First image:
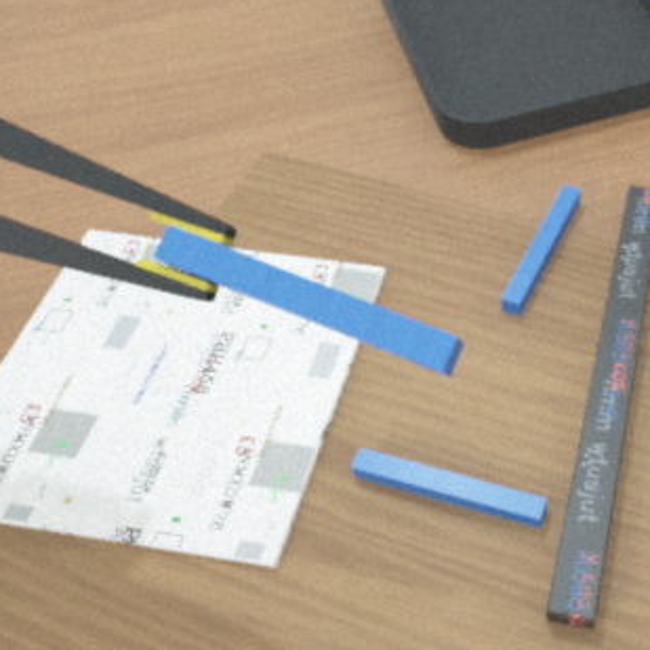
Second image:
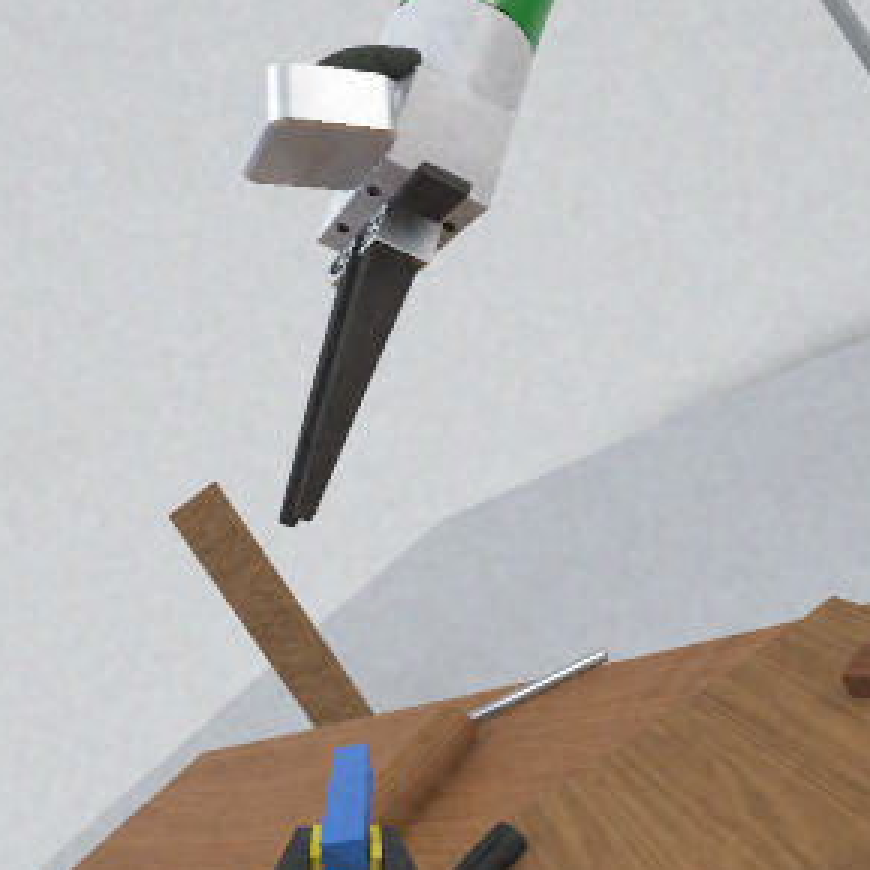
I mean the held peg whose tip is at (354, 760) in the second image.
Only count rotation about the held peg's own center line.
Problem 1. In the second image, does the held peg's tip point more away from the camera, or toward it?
away
